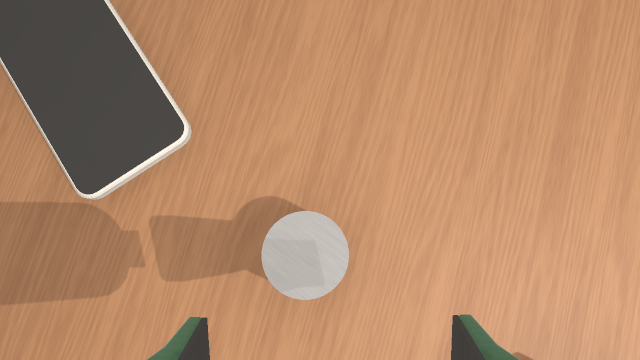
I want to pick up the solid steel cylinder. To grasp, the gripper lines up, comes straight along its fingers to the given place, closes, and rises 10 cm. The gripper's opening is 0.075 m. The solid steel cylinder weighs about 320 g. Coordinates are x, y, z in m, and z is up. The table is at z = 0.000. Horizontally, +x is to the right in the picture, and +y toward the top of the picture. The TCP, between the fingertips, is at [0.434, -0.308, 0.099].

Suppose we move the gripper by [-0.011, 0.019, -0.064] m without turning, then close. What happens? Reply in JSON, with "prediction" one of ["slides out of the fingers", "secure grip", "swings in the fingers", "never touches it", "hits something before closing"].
{"prediction": "never touches it"}
